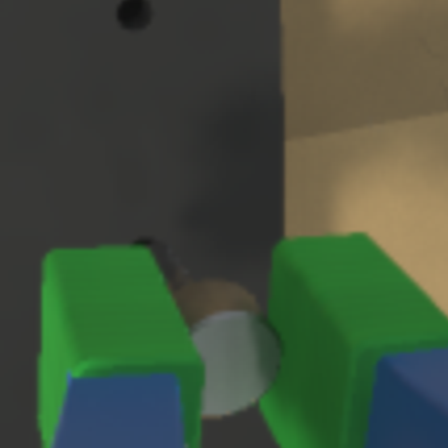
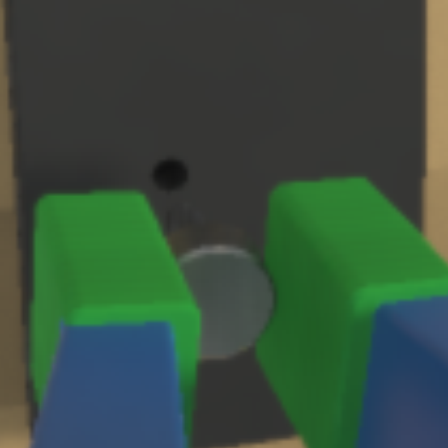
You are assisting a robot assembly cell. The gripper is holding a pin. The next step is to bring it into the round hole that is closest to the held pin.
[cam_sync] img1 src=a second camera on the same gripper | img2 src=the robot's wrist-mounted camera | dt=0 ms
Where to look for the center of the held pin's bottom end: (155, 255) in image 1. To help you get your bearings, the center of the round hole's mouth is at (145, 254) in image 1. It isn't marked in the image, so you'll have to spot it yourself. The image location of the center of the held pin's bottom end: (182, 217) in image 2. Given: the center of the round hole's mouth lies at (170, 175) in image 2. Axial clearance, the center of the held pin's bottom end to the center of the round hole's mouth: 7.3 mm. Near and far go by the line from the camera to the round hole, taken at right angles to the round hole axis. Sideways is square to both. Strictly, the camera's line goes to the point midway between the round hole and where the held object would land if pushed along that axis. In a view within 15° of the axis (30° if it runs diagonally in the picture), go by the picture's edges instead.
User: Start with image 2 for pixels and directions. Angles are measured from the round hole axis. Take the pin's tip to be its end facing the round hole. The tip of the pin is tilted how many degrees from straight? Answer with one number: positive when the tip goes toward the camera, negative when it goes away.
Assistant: -5°
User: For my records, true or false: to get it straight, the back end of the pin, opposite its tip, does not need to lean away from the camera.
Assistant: False
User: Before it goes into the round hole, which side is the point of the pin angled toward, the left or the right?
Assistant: It's angled toward the right.
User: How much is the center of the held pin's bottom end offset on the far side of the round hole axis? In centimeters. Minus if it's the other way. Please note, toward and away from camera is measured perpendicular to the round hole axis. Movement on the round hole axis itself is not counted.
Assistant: 0.24
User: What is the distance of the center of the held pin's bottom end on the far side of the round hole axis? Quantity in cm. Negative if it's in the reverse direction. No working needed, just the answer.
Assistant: 0.24
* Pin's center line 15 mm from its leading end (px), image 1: (191, 312)
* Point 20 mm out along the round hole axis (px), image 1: (175, 319)
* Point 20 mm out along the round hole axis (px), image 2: (205, 238)
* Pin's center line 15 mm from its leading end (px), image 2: (198, 262)
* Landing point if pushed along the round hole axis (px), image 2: (170, 195)
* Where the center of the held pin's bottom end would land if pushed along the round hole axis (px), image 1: (145, 234)
